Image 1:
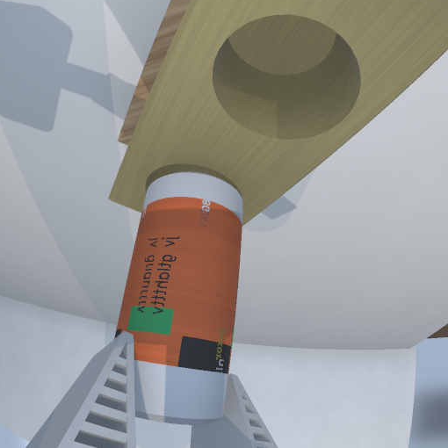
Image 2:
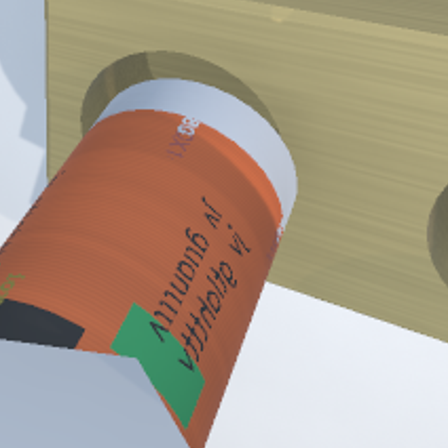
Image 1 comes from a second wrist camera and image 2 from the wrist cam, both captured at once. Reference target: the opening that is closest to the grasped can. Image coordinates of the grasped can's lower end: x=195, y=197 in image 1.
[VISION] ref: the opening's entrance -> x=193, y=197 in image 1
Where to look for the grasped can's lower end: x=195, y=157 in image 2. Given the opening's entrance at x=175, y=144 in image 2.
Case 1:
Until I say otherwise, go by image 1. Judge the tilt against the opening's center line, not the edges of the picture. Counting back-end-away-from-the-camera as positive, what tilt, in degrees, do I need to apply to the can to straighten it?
-2 degrees
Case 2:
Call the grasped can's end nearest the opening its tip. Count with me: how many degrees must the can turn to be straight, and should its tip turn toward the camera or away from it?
2 degrees, away from the camera.
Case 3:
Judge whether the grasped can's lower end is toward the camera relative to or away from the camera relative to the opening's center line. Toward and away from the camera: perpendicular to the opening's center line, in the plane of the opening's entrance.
toward
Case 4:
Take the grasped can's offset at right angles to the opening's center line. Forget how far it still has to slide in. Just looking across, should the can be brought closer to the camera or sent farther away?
farther away
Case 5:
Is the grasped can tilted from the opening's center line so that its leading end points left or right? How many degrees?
left, 4 degrees
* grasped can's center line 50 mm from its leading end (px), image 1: x=174, y=337
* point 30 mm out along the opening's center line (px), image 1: x=175, y=269
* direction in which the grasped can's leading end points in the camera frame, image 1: [0.16, -0.86, 0.48]
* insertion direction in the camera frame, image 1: [0.23, -0.82, 0.52]
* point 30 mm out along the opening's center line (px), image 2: x=110, y=249
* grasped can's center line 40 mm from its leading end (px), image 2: x=97, y=333
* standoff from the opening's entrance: 2.8 mm
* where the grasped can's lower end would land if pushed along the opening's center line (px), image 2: x=199, y=148
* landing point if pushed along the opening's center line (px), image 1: x=196, y=191
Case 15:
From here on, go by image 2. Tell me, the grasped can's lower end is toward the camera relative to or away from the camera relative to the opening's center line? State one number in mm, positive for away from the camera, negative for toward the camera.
-1.9
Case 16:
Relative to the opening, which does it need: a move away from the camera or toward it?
away
